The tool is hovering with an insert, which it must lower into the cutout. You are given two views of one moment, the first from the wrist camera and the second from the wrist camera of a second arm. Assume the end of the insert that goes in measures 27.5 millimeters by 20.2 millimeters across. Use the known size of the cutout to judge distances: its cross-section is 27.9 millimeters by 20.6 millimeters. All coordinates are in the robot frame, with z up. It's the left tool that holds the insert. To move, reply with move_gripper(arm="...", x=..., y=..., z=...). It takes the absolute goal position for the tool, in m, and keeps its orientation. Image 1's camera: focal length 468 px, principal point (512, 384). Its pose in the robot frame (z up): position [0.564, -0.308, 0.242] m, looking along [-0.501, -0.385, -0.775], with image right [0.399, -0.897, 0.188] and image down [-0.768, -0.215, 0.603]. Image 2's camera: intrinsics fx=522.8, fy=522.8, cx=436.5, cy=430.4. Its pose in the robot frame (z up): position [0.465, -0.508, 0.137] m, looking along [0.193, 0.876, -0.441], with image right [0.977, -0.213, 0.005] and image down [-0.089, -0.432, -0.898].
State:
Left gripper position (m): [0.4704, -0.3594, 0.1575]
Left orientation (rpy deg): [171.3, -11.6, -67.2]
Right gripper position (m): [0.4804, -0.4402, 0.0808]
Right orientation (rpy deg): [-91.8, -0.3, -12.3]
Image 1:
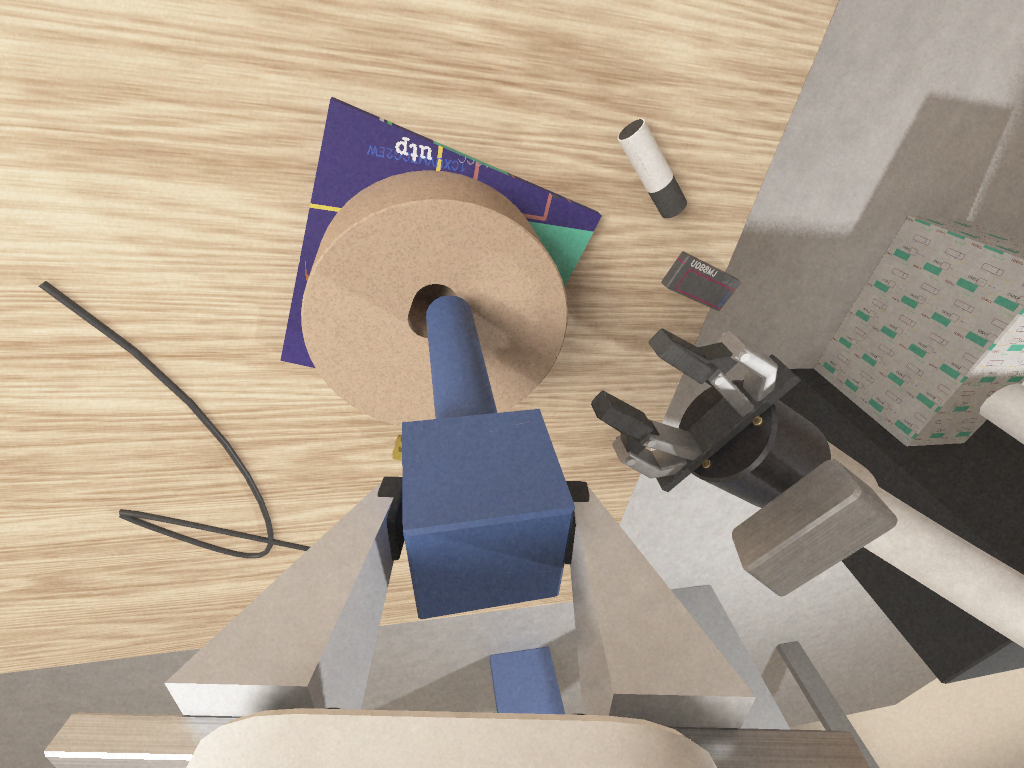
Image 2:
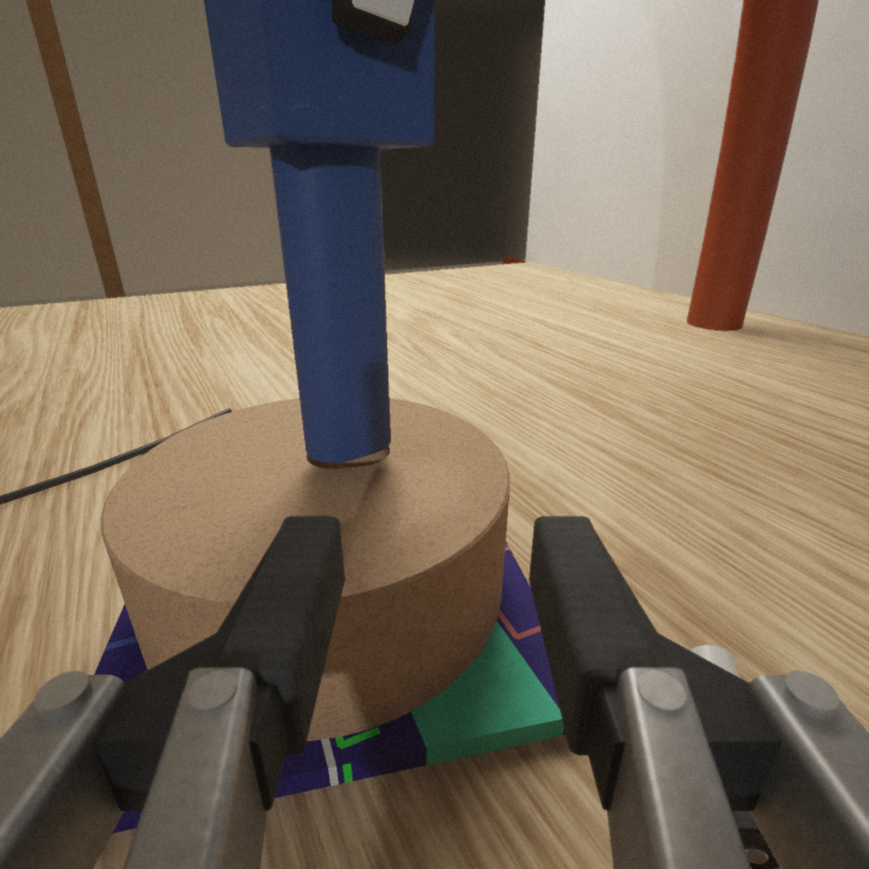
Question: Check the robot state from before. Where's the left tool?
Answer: [0.4704, -0.3594, 0.1575]
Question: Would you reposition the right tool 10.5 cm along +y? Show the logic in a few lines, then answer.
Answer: Now at [0.4804, -0.4402, 0.0808]
Move by [0.0000, 0.1050, 0.0000]
x: 0.4804 + 0.0000 = 0.4804
y: -0.4402 + 0.1050 = -0.3352
z: 0.0808 + 0.0000 = 0.0808
So: move_gripper(arm="right", x=0.4804, y=-0.3352, z=0.0808)
